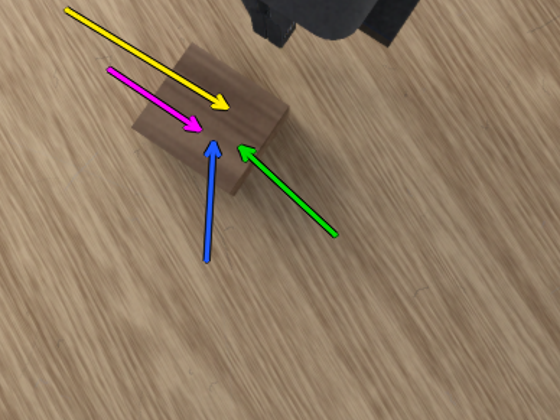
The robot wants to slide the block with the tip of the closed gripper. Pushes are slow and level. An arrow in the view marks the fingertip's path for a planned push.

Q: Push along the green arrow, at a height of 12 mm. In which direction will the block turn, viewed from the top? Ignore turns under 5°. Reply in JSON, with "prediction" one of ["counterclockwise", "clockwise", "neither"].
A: {"prediction": "neither"}
